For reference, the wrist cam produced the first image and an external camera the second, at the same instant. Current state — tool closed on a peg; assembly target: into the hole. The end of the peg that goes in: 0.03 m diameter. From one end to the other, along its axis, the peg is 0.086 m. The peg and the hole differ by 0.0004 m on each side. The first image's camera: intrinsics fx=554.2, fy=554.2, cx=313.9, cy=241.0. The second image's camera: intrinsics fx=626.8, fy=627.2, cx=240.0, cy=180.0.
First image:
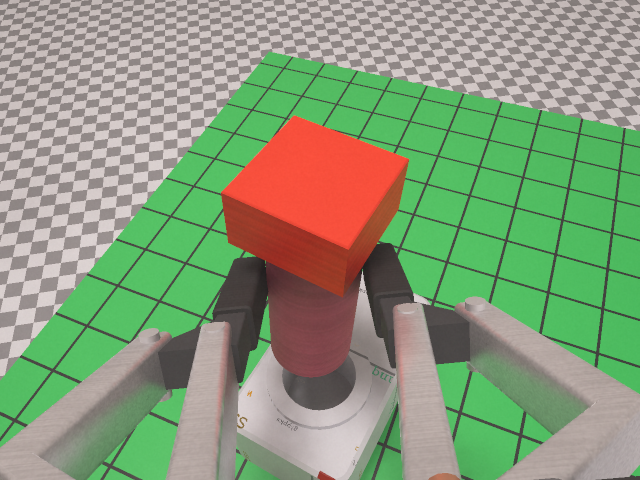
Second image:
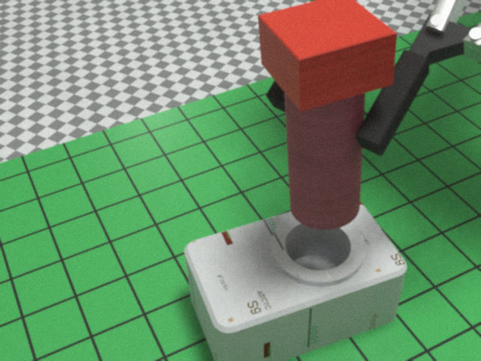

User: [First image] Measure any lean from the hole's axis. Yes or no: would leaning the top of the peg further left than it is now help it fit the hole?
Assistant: yes

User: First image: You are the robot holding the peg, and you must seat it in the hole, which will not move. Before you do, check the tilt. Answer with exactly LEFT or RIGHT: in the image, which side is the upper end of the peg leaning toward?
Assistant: RIGHT

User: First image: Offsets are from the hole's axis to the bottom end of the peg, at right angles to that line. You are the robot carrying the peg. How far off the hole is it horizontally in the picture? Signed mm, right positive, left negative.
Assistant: -2.3 mm

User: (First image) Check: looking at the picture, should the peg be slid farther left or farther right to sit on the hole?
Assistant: Farther right

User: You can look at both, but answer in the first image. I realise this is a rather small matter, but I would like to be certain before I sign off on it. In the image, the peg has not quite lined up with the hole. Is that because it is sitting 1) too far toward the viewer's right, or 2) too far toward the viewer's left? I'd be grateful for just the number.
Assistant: 2

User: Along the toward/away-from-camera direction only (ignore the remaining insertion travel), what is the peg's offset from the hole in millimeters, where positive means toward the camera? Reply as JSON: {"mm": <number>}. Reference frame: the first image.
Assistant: {"mm": -0.8}
